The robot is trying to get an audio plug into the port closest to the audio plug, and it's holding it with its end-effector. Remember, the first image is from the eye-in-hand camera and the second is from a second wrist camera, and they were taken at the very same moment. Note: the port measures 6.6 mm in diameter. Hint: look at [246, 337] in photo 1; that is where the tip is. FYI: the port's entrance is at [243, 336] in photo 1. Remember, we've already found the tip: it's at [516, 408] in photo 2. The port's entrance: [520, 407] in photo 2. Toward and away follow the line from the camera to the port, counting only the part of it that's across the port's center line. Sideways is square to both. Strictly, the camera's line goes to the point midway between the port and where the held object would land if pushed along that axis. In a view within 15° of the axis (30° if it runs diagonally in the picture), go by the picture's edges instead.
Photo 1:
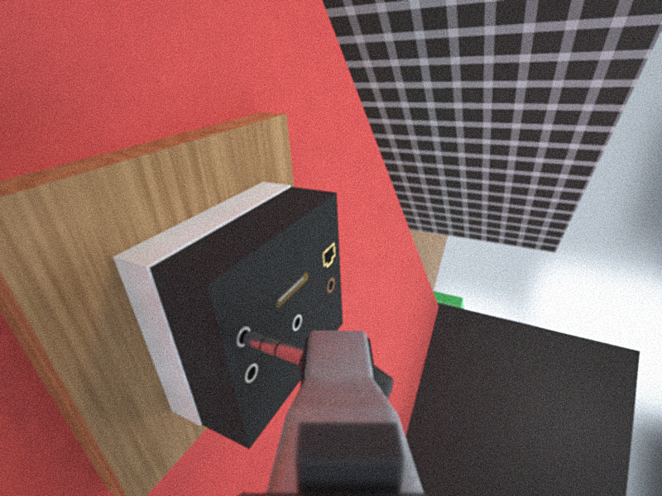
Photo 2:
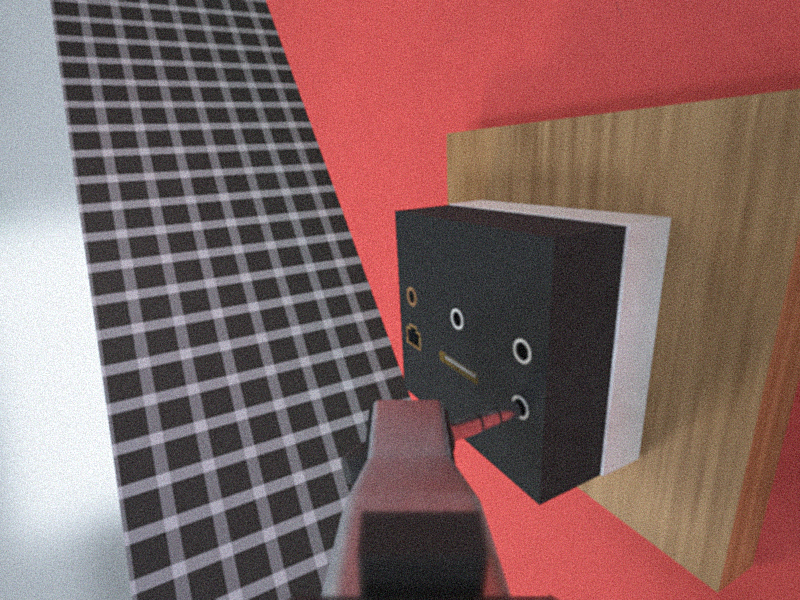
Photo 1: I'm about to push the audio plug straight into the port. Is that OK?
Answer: Yes. It's lined up and straight, so guide it straight in.
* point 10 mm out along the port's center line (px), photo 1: [262, 343]
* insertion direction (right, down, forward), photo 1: [-0.89, -0.18, 0.43]
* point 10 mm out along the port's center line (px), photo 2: [497, 415]
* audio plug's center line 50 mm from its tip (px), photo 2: [389, 454]
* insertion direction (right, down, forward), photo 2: [0.89, -0.19, 0.42]
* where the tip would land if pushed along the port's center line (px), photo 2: [519, 407]
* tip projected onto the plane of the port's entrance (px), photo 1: [243, 336]
